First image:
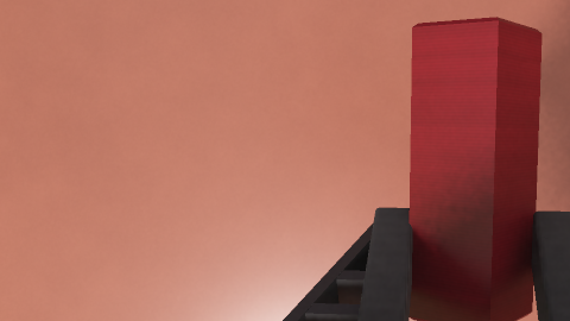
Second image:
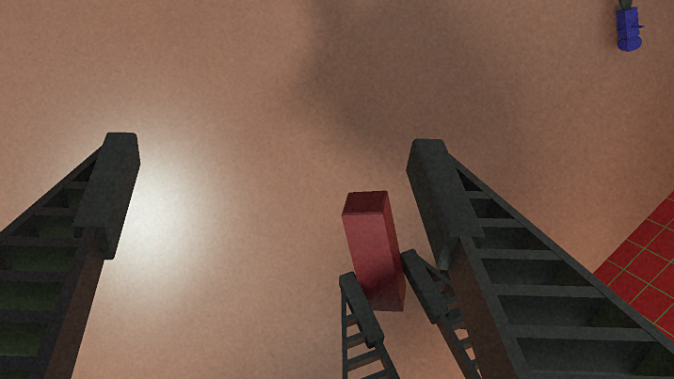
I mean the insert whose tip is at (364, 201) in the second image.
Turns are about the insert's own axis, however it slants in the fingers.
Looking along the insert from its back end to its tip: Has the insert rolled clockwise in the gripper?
no

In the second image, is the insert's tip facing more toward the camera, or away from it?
toward

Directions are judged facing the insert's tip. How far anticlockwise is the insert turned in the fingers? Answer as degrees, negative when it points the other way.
-32

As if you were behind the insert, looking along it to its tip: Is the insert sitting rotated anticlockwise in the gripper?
yes
